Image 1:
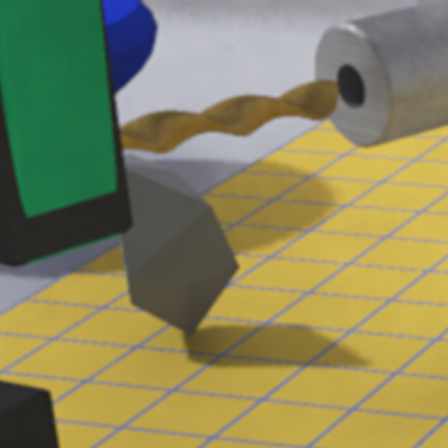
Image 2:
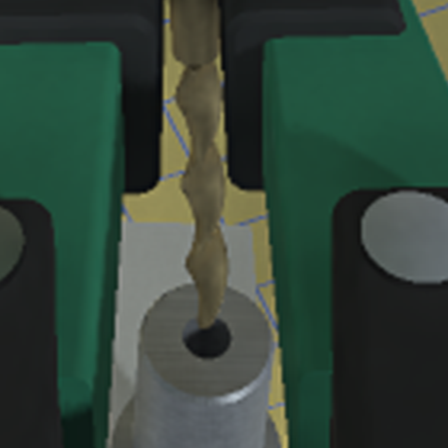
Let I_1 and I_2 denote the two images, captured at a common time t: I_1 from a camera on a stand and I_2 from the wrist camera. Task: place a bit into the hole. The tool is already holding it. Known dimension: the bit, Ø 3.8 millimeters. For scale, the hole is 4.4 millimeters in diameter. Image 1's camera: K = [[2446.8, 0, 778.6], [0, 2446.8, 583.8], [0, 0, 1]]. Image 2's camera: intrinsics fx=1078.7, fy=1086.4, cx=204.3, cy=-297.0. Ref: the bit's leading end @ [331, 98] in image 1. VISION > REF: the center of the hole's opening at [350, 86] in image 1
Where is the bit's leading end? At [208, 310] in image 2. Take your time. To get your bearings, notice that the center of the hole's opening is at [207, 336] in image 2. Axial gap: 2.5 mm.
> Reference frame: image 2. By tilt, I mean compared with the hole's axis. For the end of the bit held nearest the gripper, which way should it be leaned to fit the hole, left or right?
right
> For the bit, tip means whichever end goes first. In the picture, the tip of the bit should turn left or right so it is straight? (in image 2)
left
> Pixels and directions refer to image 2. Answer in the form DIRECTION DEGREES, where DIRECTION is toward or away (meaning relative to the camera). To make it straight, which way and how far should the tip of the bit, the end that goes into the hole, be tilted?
toward 5
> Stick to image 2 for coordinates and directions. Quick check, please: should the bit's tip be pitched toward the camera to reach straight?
Yes
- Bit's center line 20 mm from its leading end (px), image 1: [170, 130]
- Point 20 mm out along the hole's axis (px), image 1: [180, 131]
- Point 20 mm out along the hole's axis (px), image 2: [222, 159]
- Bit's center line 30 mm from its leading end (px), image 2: [196, 48]
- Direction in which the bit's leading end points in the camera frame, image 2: [0.03, 0.91, 0.42]
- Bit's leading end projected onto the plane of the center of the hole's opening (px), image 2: [206, 330]
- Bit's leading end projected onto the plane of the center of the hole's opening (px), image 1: [351, 92]
